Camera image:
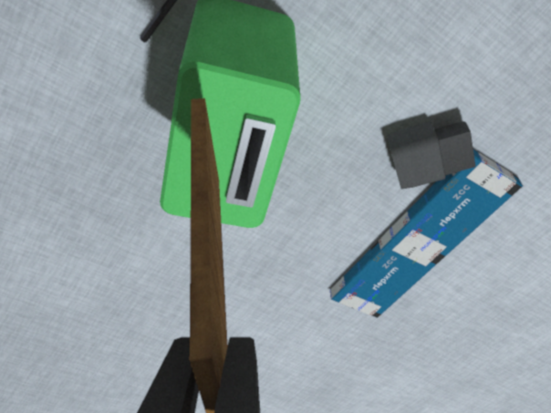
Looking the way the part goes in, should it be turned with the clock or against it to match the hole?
With it

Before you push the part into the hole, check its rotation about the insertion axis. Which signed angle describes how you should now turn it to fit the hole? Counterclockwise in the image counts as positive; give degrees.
-17°

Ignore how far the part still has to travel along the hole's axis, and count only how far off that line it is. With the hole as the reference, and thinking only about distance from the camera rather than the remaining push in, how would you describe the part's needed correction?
Further from the camera

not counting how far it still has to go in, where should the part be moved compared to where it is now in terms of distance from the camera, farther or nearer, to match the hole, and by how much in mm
farther, 15.9 mm

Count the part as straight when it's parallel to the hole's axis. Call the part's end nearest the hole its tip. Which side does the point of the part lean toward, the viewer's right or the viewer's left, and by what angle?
The viewer's left, 6°

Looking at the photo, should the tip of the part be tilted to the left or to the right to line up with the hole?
To the right.

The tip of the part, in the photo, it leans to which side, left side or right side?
left

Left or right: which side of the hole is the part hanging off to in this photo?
left

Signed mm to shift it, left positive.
-15.1 mm
